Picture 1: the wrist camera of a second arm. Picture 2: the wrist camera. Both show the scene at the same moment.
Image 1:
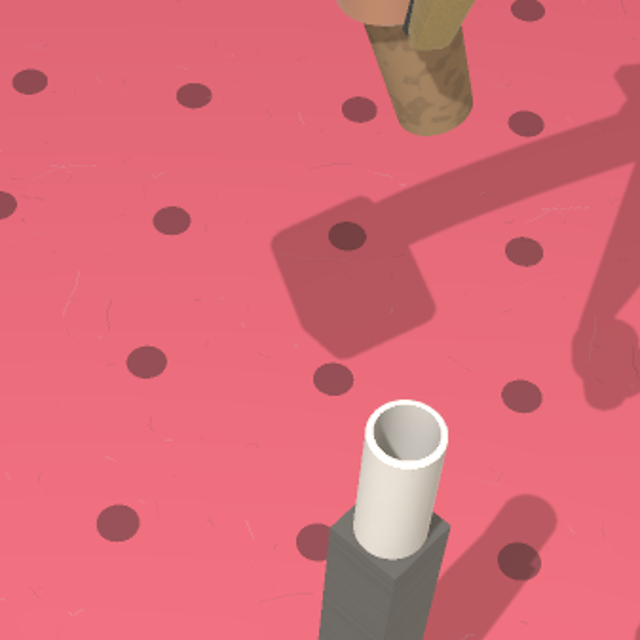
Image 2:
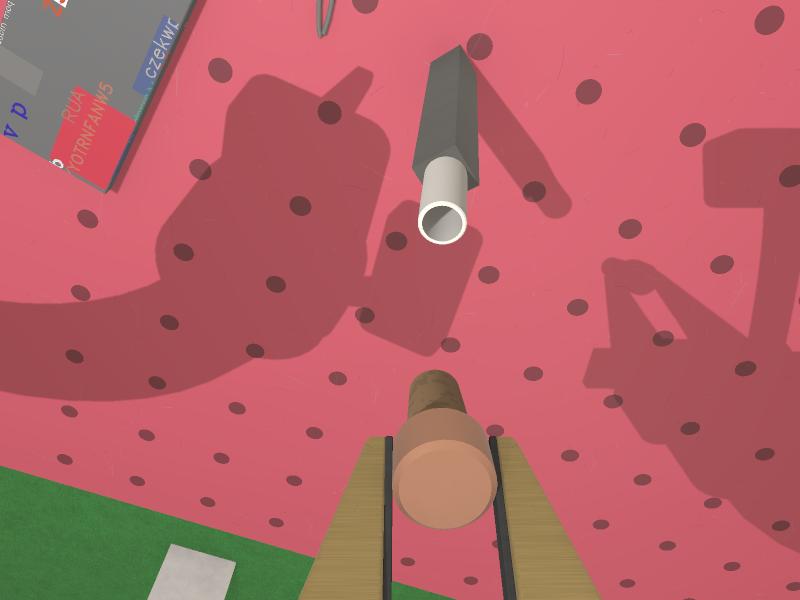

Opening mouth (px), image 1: (407, 432)
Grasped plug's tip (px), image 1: (434, 107)
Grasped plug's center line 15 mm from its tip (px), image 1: (411, 14)
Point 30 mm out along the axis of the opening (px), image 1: (426, 323)
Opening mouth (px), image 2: (442, 223)
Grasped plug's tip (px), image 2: (434, 392)
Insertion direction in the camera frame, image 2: [0.09, -0.57, 0.82]
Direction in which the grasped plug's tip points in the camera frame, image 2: [0.00, -0.32, 0.95]
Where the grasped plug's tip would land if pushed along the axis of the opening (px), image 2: (446, 212)
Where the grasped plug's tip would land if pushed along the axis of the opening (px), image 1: (385, 431)
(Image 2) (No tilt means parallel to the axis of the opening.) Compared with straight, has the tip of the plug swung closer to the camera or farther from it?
farther
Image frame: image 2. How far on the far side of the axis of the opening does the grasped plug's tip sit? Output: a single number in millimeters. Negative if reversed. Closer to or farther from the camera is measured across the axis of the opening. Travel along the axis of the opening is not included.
-4
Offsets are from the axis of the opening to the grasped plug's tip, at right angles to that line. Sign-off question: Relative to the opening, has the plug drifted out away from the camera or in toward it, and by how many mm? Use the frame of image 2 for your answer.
In toward the camera, 4 mm
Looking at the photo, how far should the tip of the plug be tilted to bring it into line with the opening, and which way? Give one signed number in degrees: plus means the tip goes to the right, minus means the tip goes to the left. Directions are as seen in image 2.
4°
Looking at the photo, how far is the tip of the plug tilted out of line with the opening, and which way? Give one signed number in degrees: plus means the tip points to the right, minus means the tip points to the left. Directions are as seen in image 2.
-4°
